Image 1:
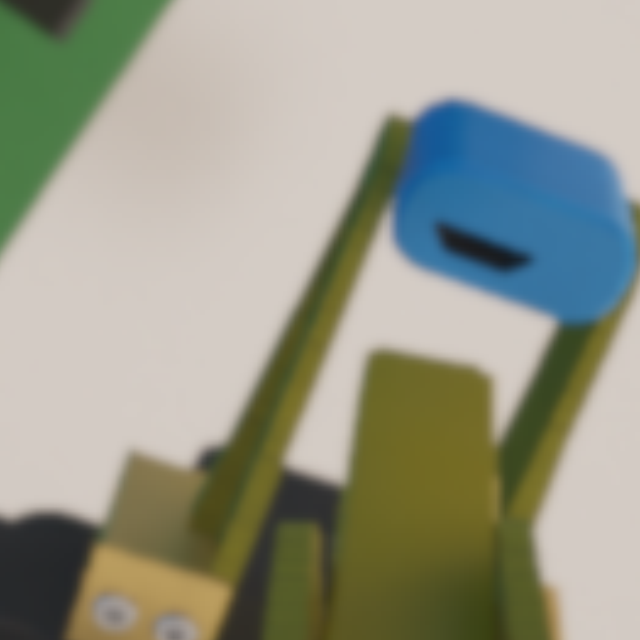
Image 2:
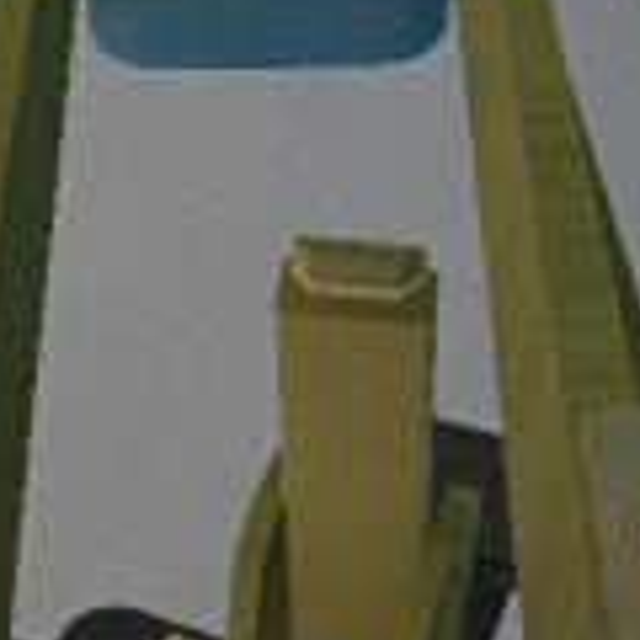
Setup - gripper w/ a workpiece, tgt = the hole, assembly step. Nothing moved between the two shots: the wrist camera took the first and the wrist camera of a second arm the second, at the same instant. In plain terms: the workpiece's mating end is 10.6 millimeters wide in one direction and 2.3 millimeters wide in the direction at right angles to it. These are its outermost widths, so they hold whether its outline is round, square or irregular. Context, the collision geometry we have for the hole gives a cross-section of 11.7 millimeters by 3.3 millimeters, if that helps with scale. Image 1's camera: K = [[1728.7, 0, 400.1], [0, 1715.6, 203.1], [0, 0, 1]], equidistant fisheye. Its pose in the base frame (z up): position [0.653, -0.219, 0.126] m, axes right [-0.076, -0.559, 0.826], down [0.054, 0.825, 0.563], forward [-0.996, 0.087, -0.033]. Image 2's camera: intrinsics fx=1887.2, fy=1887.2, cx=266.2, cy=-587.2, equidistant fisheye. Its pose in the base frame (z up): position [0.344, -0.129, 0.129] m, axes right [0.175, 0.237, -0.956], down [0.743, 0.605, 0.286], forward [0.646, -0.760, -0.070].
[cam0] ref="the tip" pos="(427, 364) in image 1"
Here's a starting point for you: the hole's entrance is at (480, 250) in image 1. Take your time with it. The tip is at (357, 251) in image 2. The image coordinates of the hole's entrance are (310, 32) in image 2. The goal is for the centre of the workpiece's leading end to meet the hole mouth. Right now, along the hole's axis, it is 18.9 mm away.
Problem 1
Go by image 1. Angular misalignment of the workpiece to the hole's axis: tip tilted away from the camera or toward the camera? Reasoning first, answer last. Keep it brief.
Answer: Tip at (427, 364)
30 mm back along its center line: (416, 523)
If it were straight, that would be at (416, 549)
The difference has a component of 25.3 px toward the camera
At about 9.31 px/mm, that's 25.3 / 9.31 = 2.7 mm
Its rear end leans asin(2.7 / 30) = 5° that way, so its tip points away from the camera
So: away
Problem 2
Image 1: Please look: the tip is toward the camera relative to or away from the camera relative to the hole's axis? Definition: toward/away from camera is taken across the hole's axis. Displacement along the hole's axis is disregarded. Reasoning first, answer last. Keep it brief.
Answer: Image 1: tip at (427, 364), hole at (480, 250)
Image 2: tip at (357, 251), hole at (310, 32)
Let g be the gap along the axis, d the offset away from image 1's camera, and s the offset to the right in image 1
s ≈ -5.1 mm
In image 1 it looks 11.4 mm out along the axis: 0.47 g + 0.88 d + 0.03 s = 11.4
In image 2 it looks 17.6 mm out along the axis: 0.78 g + 0.59 d - 0.2 s = 17.6
Solving: g = 19.0 mm, d = 3.0 mm
So: away
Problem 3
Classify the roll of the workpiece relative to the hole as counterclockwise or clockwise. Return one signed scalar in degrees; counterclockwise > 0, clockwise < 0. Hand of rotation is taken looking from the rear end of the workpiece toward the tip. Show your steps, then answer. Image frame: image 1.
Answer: Across its tip, its midline runs from (378, 355) to (475, 374)
Matched to the hole, that would run from (381, 347) to (473, 382)
So it's rolled about 11° counterclockwise
So: 11
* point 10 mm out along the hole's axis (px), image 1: (480, 295)
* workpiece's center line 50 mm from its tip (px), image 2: (358, 565)
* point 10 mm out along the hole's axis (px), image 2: (309, 131)
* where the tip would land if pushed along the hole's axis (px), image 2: (363, 71)
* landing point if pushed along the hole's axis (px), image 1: (432, 274)
